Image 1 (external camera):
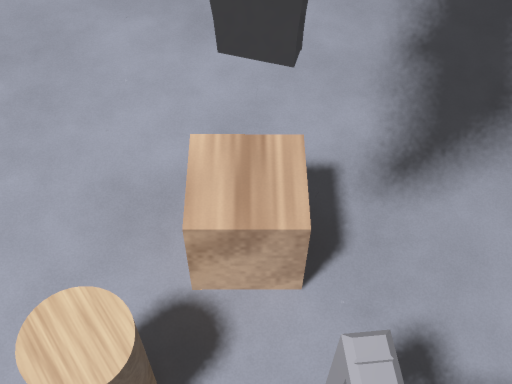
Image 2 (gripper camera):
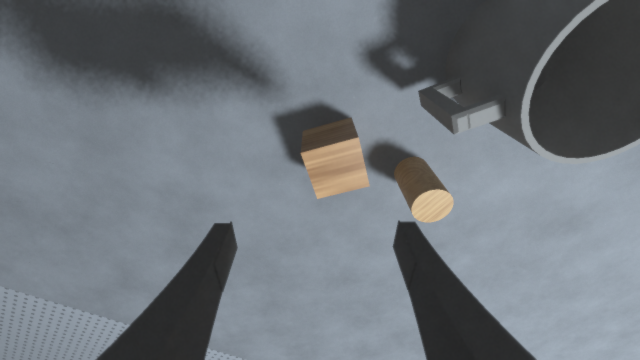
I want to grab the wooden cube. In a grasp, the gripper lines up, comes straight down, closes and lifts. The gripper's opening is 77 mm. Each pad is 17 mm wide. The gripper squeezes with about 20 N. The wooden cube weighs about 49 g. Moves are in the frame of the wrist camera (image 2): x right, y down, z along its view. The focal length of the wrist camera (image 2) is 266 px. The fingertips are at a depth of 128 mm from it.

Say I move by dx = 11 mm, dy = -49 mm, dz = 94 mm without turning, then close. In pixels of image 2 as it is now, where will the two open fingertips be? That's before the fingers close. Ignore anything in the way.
[283, 152] and [376, 152]

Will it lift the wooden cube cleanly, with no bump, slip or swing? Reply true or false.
true

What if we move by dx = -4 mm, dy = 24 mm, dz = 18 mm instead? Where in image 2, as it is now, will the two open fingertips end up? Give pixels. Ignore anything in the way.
[238, 272] and [378, 271]

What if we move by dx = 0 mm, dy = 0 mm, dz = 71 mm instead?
[265, 215] and [368, 214]
